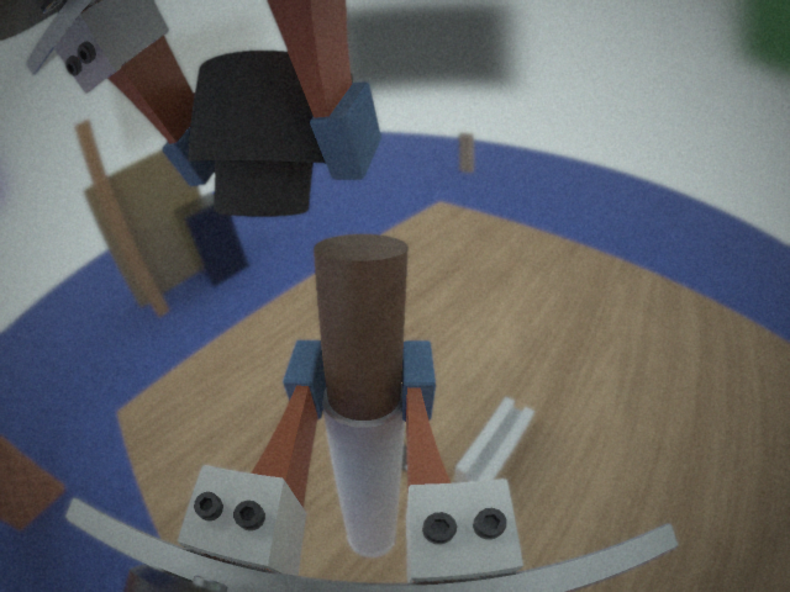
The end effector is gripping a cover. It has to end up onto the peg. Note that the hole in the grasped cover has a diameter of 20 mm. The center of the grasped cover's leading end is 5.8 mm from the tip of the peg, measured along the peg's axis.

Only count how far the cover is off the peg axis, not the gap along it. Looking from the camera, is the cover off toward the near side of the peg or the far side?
Far side

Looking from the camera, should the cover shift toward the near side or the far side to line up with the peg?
Near side

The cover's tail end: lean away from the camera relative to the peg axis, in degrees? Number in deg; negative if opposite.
1

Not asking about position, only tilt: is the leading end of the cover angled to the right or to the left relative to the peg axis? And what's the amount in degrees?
Left, 7 deg

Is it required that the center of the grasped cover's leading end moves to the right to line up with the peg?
Yes
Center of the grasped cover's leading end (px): x=261, y=209
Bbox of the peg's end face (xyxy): [313, 233, 408, 260]
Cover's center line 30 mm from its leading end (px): x=273, y=87
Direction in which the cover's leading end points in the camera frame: [-0.14, 0.91, 0.40]
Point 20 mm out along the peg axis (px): x=361, y=144
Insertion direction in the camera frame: [-0.03, 0.89, 0.45]
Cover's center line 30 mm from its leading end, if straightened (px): x=258, y=87
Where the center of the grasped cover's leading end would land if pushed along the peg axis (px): x=263, y=231
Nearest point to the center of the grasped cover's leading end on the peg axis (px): x=360, y=217
